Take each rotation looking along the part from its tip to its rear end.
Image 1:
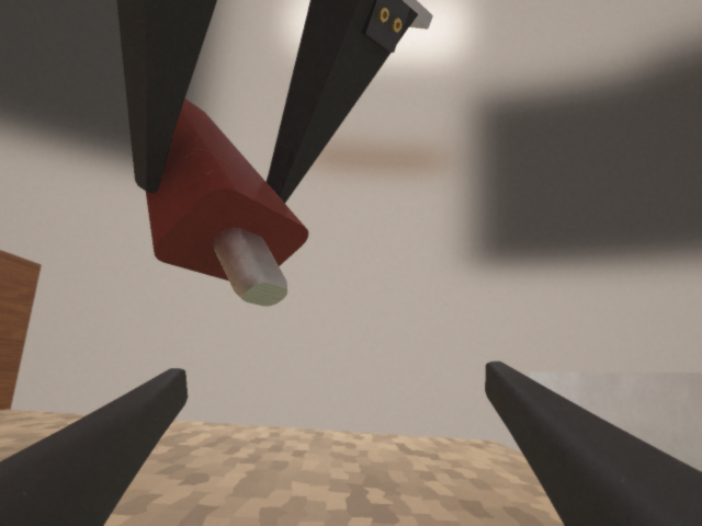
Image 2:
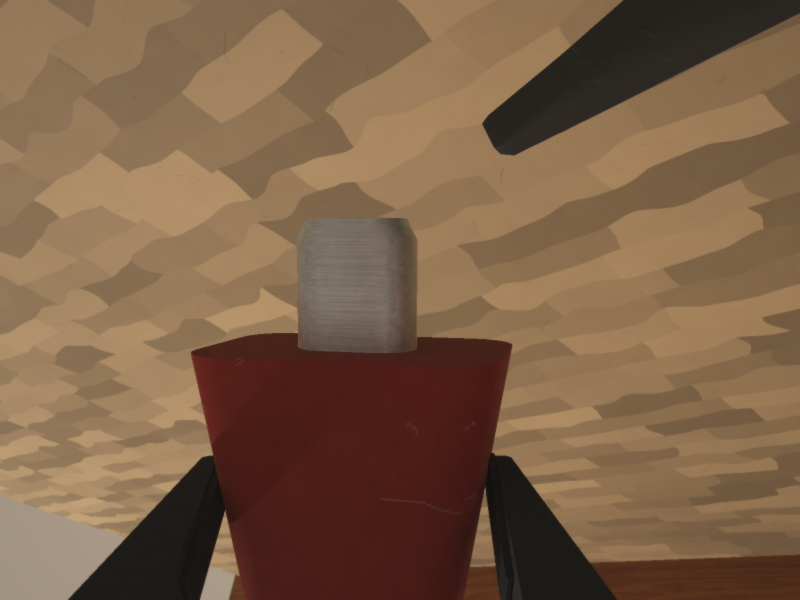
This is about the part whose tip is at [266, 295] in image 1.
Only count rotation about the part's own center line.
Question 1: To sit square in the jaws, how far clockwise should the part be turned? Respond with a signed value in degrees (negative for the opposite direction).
-14
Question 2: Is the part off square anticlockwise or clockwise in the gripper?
Clockwise
